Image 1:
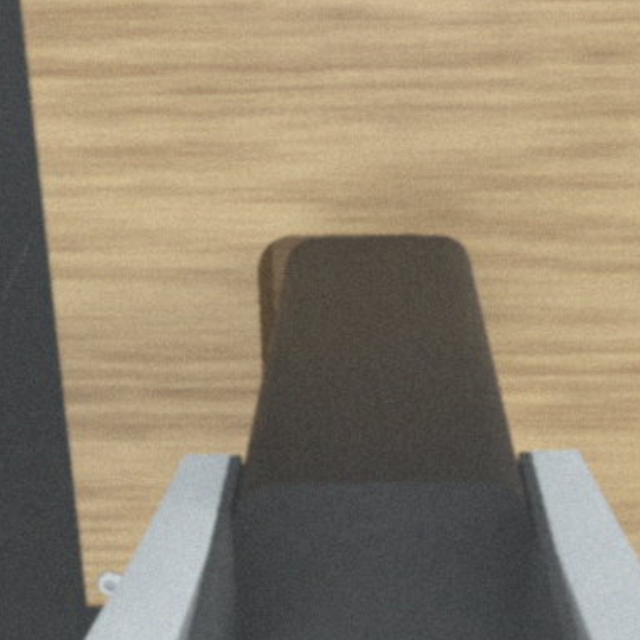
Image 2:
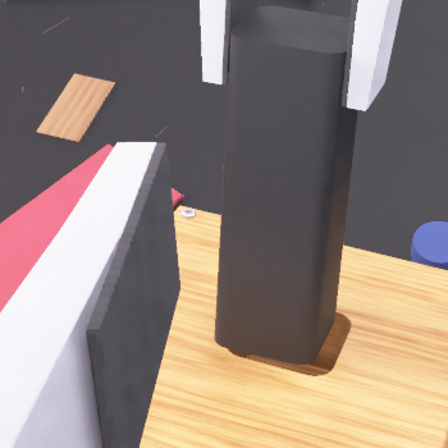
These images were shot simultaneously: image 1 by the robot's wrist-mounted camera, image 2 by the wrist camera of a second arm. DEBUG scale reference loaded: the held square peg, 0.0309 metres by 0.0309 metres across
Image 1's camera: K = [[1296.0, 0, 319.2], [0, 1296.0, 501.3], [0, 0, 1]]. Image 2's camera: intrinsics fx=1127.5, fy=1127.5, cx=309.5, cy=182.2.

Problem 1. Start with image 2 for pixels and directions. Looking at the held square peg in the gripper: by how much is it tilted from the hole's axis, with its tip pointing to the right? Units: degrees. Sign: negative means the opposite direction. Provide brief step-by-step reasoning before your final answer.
Tip at [275, 328]
50 mm back along its center line: [288, 177]
If it were straight, that would be at [291, 183]
The difference has a component of 4.1 px to the left
At about 3.61 px/mm, that's 4.1 / 3.61 = 1.1 mm
Its rear end leans asin(1.1 / 50) = 1° that way, so its tip points to the right
Answer: +1
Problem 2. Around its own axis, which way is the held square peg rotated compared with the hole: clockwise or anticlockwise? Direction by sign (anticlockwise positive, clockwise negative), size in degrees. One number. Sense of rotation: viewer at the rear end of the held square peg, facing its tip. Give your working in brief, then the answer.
Across its tip, its midline runs from [227, 317] to [325, 339]
Matched to the hole, that would run from [227, 317] to [325, 339]
So it's rolled about 0°
Answer: 0
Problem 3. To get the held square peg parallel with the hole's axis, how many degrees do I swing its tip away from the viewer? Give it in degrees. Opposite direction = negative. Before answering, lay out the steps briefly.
If it were straight, the held square peg would be seen about 53° from end-on
It's seen about 57° from end-on
Its rear end leans 57 - 53 = 4° away from the viewer, so its tip points toward the viewer
Answer: +4
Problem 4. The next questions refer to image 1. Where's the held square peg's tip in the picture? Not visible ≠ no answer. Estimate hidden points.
[378, 325]
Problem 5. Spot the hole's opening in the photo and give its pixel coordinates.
[354, 329]
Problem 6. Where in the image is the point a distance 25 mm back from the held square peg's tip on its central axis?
[378, 378]
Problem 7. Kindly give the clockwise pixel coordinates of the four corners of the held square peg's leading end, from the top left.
[284, 237], [471, 234], [467, 407], [291, 409]
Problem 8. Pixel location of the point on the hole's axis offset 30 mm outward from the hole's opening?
[344, 383]
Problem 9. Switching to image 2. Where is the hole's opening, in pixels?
[289, 333]
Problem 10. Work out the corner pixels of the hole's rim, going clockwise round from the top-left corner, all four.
[255, 291], [356, 316], [328, 380], [219, 351]
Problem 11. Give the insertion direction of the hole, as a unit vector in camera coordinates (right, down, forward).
[-0.10, 0.86, 0.49]
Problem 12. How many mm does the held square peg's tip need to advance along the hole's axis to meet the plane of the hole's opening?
1.5 mm
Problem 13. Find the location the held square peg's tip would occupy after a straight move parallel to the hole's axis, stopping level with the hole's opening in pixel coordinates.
[275, 332]
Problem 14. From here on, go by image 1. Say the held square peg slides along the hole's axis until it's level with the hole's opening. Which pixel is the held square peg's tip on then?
[378, 322]
